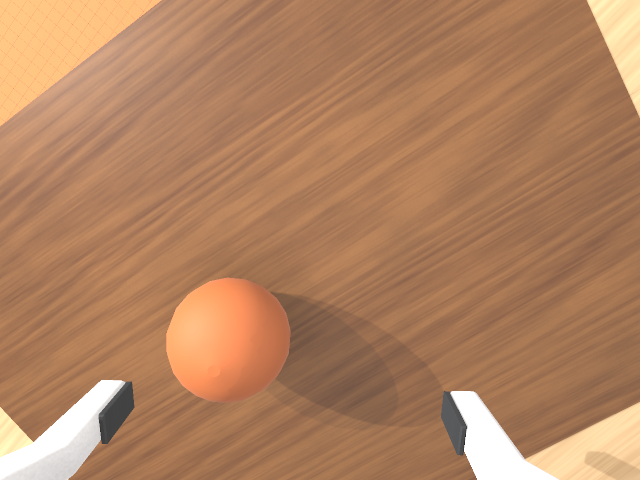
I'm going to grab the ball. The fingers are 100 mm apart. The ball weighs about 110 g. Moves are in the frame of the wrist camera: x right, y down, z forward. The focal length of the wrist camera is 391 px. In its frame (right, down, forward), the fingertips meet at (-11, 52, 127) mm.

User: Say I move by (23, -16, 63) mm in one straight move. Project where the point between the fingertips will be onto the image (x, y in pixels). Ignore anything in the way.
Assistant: (345, 312)

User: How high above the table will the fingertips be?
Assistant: 66 mm

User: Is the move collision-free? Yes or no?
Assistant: Yes
